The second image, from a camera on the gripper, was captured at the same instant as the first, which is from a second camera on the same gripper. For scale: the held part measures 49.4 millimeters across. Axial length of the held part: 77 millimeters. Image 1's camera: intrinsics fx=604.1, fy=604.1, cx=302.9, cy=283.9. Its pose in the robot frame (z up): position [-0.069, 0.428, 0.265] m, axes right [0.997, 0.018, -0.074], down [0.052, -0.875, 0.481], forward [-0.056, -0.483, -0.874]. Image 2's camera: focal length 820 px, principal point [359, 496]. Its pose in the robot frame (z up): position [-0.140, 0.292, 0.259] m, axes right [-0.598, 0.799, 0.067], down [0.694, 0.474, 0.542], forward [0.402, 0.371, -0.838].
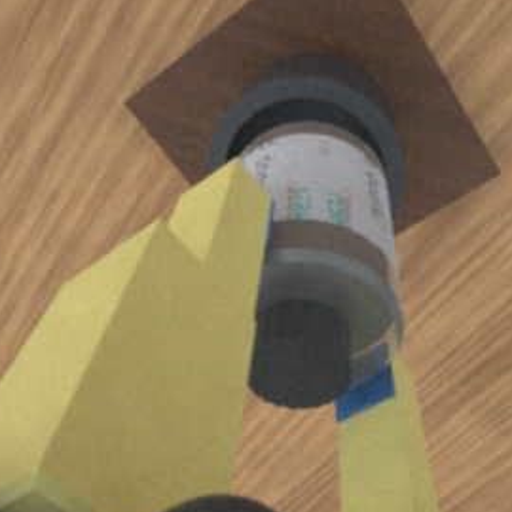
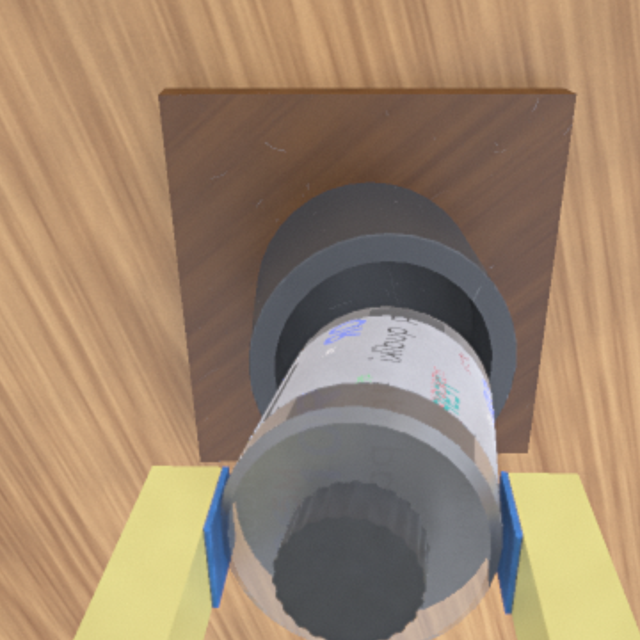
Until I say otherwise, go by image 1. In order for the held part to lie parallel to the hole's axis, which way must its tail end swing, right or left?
Left

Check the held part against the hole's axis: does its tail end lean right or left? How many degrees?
Right, 4°

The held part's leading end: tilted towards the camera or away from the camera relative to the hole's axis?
Towards

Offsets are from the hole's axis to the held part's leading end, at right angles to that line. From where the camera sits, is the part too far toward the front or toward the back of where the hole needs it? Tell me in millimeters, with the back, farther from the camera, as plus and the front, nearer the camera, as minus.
-2.1 mm

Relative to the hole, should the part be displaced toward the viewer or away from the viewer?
Away from the viewer
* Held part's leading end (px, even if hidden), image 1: [308, 191]
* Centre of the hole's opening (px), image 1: [304, 180]
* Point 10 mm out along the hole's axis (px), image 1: [301, 190]
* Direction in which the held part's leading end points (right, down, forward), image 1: [0.04, -0.65, 0.76]
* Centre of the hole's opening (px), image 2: [384, 369]
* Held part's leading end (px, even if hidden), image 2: [388, 405]
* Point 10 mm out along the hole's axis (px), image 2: [387, 386]
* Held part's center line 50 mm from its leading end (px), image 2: [366, 503]
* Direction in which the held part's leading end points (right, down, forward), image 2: [0.11, -0.46, 0.88]
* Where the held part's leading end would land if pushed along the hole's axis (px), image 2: [383, 380]
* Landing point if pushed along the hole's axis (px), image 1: [311, 176]

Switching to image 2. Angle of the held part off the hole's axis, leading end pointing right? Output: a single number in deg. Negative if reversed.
9

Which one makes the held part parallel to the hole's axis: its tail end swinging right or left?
Right

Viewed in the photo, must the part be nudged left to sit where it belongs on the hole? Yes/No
No

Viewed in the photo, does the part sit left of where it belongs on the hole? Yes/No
Yes

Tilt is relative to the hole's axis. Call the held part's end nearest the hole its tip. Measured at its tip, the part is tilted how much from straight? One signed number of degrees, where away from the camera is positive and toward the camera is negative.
+7°

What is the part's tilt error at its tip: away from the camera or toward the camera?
The tip is off by 7° away from the camera.
